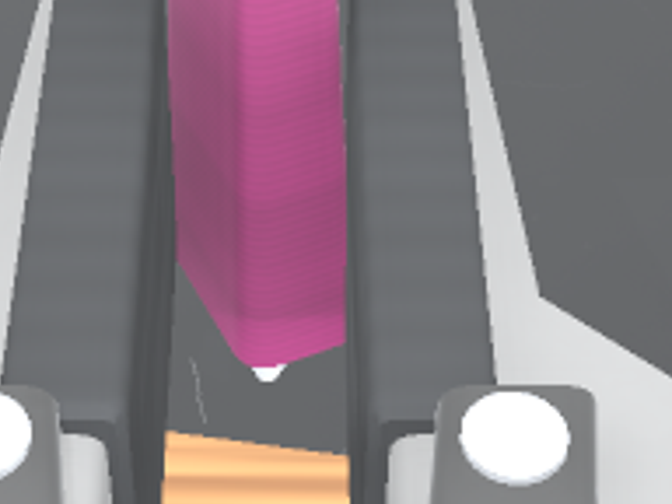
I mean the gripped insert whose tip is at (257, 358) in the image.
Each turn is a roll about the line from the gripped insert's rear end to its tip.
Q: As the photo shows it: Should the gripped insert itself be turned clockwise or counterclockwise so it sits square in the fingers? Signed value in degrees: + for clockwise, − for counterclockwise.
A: 25
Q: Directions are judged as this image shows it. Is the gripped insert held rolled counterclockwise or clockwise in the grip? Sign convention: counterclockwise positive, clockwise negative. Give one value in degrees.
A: 25
